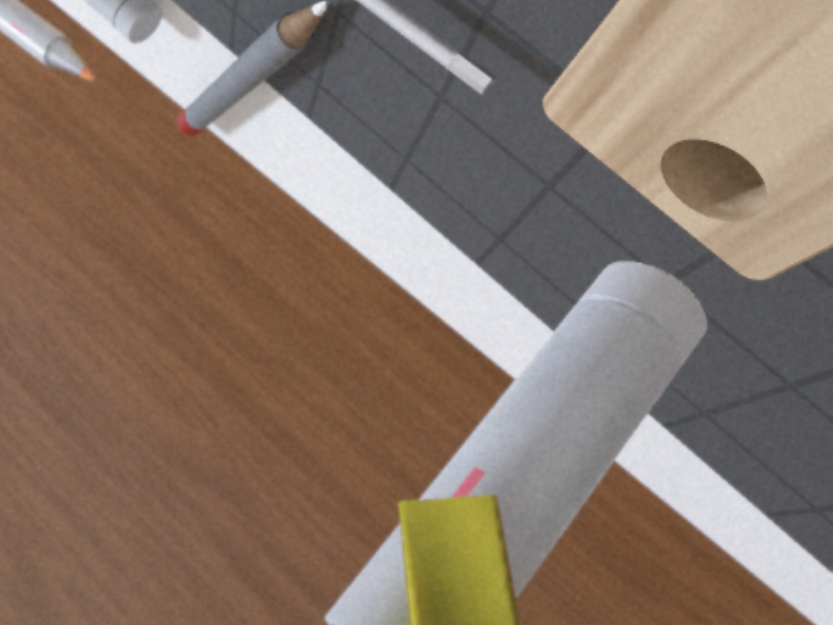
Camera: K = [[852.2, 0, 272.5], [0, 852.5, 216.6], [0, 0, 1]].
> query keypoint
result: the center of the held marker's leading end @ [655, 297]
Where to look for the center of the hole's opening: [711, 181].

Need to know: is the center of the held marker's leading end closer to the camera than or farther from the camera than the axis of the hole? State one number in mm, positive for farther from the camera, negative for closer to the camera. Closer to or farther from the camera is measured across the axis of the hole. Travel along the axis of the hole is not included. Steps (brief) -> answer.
Leading end at [655, 297], hole at [711, 181]
Gap along the axis ≈ 24.5 mm
Pushed straight in, it lands at [734, 195]
Its miss has a component of 0.3 px closer to the camera
Scale that way ≈ 4.23 px/mm
Offset = 0.3 / 4.23 = 0.1 mm
=> -0.1
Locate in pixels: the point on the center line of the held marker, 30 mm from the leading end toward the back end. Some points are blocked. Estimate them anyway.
[543, 445]
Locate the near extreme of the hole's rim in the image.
[734, 151]
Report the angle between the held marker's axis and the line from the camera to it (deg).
57°
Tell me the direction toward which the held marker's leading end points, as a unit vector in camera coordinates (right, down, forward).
[0.68, -0.64, 0.36]
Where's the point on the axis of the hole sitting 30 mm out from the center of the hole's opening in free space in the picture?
[612, 306]
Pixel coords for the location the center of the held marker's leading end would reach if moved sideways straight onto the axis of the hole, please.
[631, 281]
